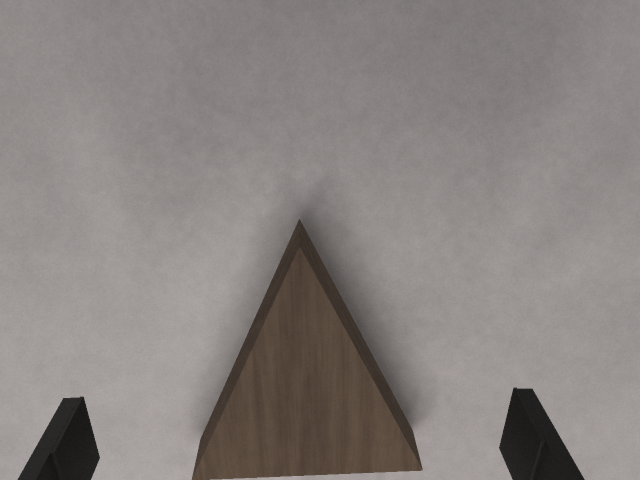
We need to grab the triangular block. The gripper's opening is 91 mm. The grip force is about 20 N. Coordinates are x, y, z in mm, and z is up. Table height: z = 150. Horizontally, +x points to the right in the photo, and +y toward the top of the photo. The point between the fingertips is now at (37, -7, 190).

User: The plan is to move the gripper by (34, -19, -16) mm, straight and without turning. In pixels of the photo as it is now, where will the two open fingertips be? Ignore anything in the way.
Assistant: (259, 428) and (596, 420)

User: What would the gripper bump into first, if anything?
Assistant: Nothing
